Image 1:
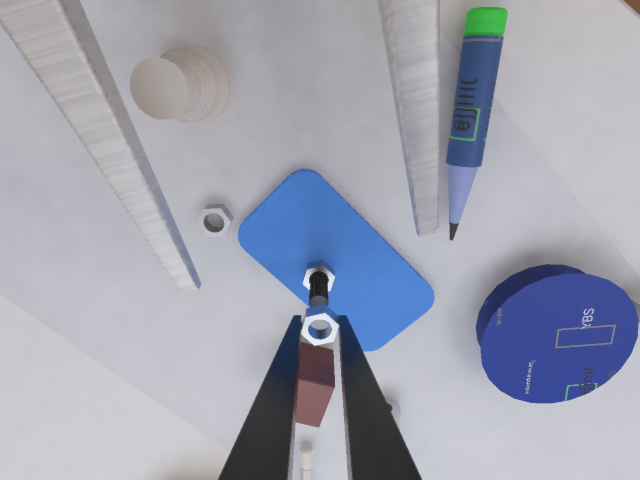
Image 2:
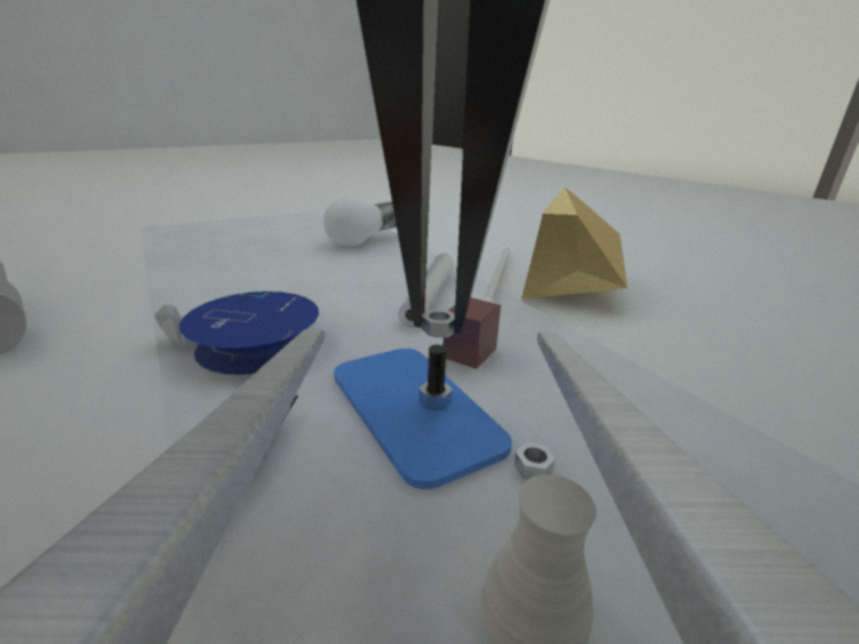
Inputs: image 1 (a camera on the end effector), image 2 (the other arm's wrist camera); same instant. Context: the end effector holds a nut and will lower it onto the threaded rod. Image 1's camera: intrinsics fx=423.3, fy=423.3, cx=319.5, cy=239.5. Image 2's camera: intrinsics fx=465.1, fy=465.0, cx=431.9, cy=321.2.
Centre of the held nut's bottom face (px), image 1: [319, 319]
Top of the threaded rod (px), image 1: [318, 303]
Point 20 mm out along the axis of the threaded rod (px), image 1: [318, 332]
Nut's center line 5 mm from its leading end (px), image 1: [319, 326]
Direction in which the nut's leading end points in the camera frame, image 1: [0.00, -0.37, 0.93]
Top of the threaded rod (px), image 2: [437, 348]
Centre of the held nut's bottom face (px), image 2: [438, 330]
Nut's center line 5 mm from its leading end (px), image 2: [439, 319]
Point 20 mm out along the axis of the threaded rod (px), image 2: [439, 304]
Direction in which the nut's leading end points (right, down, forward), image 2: [-0.03, 0.90, 0.44]
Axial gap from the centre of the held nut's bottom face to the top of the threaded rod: 7 mm
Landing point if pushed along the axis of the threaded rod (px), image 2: [438, 344]
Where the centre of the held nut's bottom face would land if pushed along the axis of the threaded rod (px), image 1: [319, 310]
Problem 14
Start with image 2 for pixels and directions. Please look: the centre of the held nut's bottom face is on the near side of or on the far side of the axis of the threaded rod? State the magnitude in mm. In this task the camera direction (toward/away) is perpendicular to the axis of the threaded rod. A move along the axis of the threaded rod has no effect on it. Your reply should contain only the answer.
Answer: 3 mm to the far side
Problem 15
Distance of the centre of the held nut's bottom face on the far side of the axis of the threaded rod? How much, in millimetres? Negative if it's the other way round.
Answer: 3
